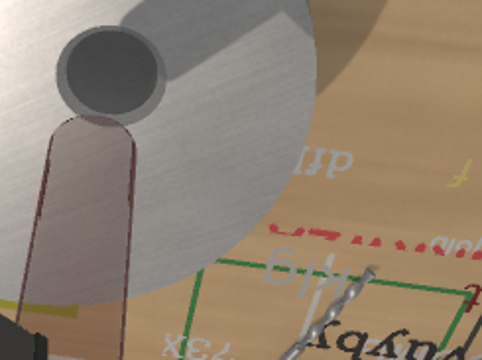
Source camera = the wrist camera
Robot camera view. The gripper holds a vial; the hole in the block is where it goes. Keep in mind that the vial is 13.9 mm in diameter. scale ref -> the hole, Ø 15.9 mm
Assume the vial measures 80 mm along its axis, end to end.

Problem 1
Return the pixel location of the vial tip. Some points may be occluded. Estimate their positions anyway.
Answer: [92, 149]

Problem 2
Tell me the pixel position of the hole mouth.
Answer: [110, 78]

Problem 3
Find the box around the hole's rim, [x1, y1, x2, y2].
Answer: [65, 34, 157, 119]

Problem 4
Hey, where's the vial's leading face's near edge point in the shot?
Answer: [99, 115]

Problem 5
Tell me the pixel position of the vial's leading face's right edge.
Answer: [131, 156]

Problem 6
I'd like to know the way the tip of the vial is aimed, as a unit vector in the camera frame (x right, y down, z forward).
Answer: [0.10, -0.72, 0.69]

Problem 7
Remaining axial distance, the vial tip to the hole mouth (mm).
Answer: 19.5 mm

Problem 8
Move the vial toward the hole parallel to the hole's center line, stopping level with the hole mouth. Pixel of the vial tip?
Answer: [105, 87]

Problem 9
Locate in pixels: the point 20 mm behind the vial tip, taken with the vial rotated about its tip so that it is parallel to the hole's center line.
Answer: [76, 227]

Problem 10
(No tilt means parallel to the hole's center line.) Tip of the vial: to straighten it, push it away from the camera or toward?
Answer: Away

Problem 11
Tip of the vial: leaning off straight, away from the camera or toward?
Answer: Toward

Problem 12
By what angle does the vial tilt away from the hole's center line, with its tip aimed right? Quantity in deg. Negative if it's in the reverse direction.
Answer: -3

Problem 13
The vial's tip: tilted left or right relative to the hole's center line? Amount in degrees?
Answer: Left, 3°

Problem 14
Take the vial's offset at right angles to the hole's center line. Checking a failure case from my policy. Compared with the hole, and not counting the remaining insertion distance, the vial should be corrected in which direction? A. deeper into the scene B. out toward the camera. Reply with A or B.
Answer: B

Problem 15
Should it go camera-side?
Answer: Yes.

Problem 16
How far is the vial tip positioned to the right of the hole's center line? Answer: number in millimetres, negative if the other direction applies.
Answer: -0.6
